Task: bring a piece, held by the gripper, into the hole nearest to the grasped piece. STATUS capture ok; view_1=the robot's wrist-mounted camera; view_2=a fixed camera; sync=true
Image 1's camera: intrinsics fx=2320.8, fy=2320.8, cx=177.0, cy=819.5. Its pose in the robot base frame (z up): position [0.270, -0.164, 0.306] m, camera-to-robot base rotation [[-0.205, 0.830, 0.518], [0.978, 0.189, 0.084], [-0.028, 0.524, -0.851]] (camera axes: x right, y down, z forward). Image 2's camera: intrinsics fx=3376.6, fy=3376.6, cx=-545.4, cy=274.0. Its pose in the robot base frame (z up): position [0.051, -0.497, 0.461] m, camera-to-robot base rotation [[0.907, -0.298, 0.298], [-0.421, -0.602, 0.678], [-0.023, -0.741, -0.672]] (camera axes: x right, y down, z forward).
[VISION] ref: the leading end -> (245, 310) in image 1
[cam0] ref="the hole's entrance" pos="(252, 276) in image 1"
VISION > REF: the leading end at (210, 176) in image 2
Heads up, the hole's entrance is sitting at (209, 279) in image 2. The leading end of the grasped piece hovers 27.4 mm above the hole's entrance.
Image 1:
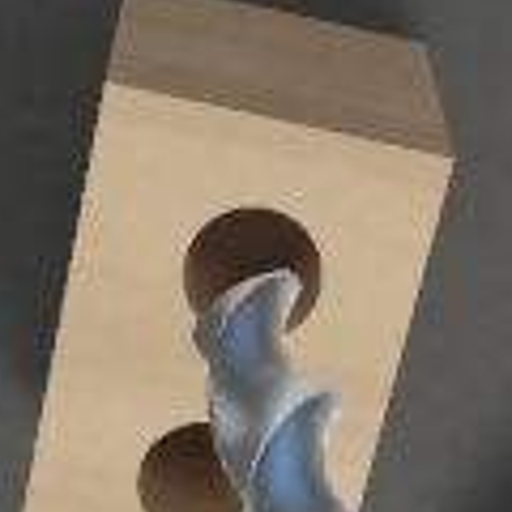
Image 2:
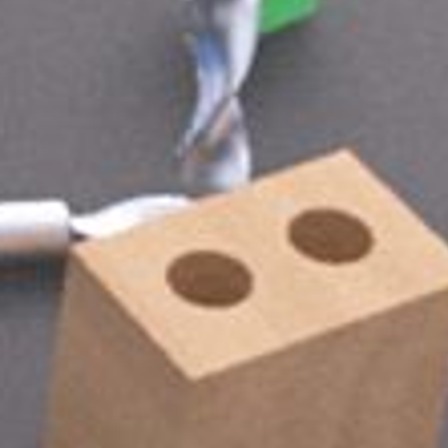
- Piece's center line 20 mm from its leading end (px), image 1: (267, 383)
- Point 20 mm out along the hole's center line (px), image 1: (252, 338)
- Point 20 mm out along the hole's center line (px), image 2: (224, 194)
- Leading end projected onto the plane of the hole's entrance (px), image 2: (191, 294)
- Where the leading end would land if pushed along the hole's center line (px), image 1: (246, 227)

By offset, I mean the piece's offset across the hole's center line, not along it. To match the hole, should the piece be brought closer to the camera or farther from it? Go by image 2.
Farther

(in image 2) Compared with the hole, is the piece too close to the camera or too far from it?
Too close

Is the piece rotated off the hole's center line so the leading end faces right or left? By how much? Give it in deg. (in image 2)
5° right

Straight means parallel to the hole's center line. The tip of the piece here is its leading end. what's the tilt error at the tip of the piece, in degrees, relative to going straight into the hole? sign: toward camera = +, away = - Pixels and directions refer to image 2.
+4°

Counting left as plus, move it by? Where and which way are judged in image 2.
-3 mm

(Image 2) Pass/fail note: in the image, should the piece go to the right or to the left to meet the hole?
To the right

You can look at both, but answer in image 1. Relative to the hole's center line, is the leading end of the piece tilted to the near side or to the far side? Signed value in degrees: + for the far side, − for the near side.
0

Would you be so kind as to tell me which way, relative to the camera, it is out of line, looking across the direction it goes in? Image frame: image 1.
Toward the camera

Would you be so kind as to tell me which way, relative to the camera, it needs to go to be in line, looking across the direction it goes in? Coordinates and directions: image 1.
Away from the camera
